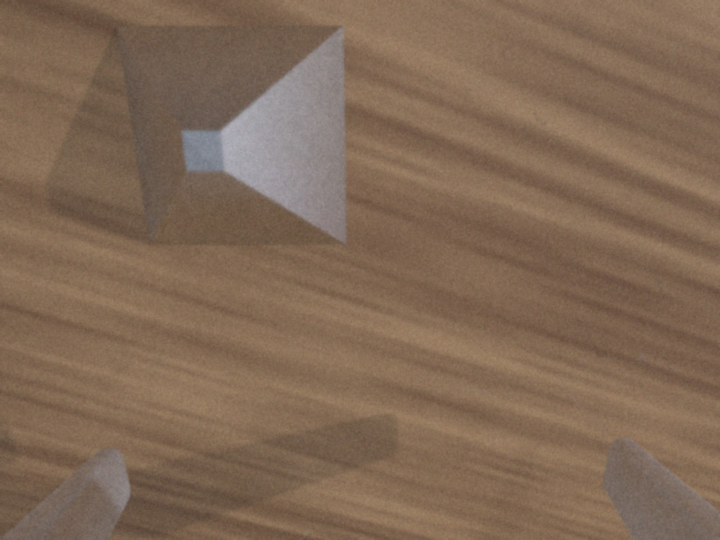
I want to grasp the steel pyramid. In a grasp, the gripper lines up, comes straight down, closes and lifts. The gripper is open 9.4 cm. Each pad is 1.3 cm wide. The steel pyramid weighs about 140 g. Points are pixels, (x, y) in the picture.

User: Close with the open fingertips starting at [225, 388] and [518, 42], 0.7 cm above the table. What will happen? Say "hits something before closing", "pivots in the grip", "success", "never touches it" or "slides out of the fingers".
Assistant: never touches it
